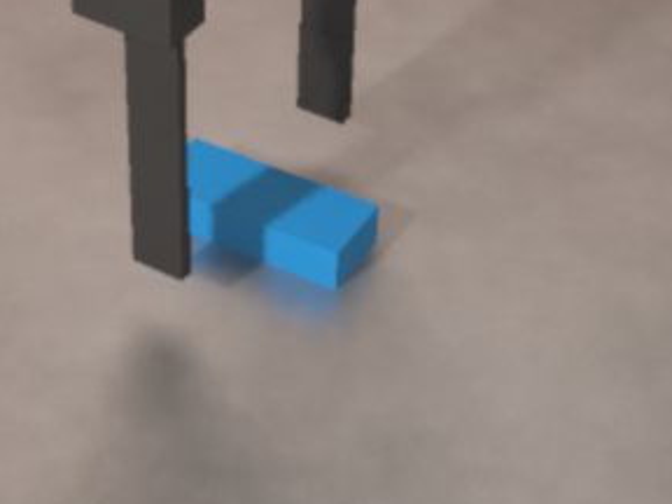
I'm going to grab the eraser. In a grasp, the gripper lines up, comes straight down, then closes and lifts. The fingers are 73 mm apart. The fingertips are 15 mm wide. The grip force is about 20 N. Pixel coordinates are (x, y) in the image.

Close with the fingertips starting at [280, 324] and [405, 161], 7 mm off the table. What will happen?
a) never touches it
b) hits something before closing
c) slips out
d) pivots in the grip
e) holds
e
